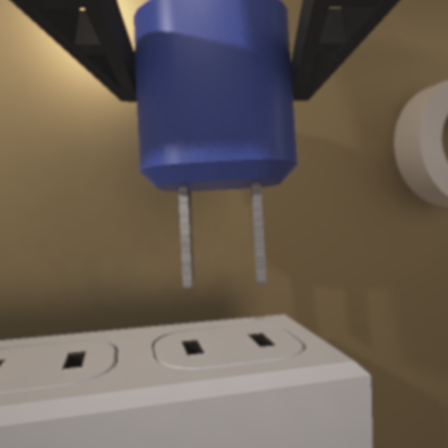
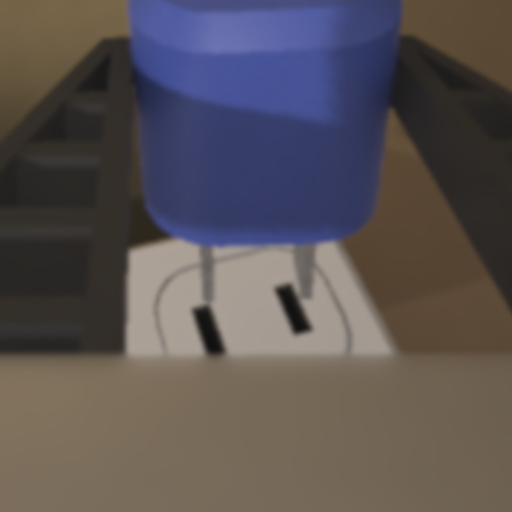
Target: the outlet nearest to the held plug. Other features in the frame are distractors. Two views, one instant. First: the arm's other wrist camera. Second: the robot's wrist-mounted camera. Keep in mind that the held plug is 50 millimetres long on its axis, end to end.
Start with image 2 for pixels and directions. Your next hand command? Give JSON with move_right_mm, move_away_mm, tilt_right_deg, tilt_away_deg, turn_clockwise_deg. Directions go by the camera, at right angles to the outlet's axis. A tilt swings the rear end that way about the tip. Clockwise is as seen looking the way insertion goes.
{"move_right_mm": 0.0, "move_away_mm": 0.9, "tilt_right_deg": 2, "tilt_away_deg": -3, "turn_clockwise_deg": -15}
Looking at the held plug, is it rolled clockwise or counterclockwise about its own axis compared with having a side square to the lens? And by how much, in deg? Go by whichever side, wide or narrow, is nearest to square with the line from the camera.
counterclockwise, 8°
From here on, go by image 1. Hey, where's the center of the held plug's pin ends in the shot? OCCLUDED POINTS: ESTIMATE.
(225, 284)
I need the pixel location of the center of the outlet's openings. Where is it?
(227, 343)
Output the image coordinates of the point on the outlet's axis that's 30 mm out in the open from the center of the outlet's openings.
(223, 176)
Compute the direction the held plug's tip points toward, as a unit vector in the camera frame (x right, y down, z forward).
[0.05, 1.00, -0.07]
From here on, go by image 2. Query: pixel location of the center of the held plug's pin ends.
(254, 281)
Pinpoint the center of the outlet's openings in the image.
(251, 319)
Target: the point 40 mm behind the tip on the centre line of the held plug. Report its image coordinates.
(259, 45)
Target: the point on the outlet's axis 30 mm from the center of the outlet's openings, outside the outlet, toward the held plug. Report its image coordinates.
(263, 181)
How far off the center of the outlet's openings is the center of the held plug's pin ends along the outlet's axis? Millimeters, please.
10.7 mm
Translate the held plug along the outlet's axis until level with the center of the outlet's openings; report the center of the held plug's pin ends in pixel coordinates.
(250, 325)
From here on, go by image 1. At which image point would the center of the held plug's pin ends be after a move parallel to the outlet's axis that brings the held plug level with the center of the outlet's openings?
(226, 344)
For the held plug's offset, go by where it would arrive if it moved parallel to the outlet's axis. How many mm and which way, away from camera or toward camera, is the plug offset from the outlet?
0.9 mm toward the camera.
